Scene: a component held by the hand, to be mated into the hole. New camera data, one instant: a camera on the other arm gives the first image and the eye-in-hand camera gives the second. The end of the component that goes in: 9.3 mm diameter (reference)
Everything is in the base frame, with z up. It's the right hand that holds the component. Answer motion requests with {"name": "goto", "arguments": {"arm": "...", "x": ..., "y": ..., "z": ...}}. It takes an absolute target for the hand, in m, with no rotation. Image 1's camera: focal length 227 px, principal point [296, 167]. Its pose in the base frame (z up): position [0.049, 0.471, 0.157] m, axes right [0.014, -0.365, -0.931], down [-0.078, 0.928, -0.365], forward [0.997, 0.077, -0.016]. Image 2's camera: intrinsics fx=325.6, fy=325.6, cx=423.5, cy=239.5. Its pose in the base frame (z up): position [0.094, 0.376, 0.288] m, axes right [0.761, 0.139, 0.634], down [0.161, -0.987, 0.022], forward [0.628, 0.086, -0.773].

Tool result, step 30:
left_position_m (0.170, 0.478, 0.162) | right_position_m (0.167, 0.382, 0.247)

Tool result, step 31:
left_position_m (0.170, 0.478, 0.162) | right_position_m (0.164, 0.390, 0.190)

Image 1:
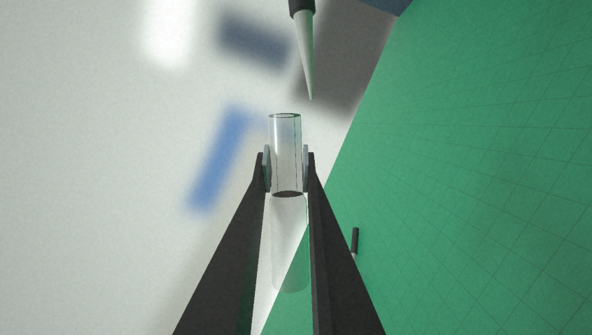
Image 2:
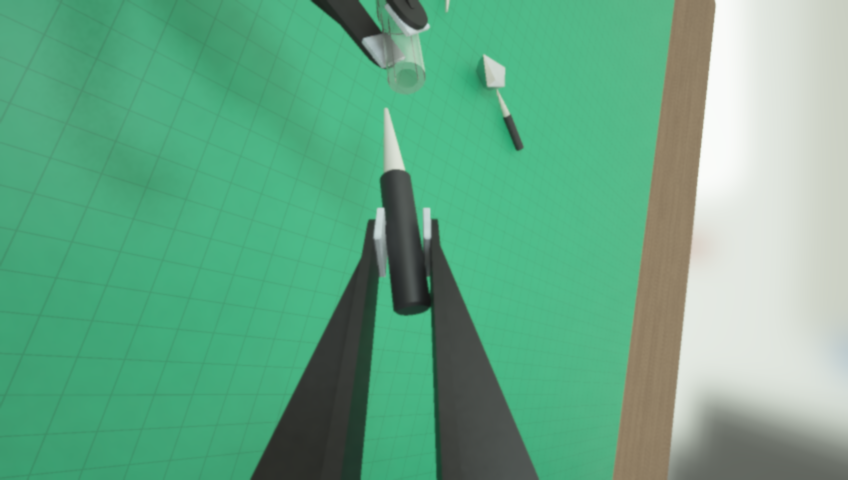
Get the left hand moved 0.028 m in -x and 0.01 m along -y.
{"name": "goto", "arguments": {"arm": "left", "x": 0.142, "y": 0.468, "z": 0.162}}
